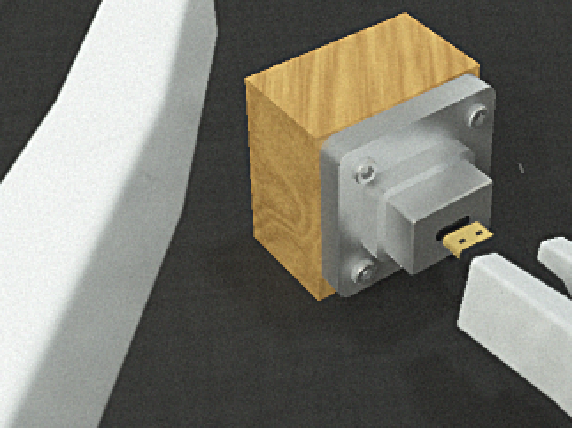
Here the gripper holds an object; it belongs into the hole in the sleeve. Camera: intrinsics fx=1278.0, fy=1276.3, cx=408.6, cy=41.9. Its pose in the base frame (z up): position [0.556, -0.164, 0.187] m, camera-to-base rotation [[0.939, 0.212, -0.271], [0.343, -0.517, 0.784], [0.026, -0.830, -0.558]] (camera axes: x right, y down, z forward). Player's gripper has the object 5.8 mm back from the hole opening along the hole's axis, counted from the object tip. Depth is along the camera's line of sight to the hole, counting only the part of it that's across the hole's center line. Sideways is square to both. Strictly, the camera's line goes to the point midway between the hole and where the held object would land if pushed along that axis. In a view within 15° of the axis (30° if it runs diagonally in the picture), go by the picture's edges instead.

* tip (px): (460, 233)
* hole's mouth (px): (453, 228)
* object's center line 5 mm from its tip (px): (476, 247)
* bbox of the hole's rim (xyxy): [435, 215, 470, 240]
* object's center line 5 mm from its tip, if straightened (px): (478, 248)
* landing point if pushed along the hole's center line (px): (440, 216)
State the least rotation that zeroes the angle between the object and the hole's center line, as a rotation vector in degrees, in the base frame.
[3, 5, 7]
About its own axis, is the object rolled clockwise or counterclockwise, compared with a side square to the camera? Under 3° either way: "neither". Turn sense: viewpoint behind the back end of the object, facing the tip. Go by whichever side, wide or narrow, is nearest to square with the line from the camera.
clockwise
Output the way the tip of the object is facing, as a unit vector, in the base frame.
[-0.78, 0.61, -0.11]
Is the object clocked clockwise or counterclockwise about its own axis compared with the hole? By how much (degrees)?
2° counterclockwise
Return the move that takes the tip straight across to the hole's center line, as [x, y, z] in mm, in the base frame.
[1.7, 2.8, -4.8]
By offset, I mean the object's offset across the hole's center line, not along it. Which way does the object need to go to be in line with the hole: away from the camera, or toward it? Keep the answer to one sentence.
It needs to go away from the camera.
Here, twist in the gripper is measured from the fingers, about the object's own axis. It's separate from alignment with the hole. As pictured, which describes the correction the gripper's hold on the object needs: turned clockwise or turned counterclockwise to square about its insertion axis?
It needs to be turned clockwise.
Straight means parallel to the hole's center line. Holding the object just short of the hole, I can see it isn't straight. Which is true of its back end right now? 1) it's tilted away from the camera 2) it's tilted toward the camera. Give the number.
2
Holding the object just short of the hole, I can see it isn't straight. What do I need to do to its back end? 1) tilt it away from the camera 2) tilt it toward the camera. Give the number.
1
